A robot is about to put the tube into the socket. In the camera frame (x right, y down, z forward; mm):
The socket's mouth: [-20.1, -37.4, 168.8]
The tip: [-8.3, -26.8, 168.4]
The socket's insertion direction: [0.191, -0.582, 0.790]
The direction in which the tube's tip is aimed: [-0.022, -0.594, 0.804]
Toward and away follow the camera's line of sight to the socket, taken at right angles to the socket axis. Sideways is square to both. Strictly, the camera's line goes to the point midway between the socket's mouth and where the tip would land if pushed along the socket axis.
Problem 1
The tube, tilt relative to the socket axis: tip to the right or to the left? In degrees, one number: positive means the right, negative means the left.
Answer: -10.6
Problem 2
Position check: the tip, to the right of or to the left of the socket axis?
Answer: Right
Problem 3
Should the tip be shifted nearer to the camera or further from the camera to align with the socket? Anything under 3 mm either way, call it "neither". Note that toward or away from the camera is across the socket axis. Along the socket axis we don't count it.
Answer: neither
